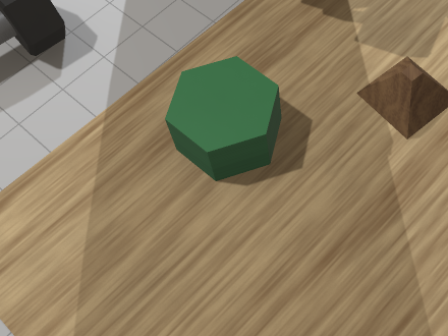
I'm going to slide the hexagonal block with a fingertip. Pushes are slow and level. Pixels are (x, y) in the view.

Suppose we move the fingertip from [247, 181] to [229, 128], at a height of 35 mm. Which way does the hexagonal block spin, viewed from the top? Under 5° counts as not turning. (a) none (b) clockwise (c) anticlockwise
a
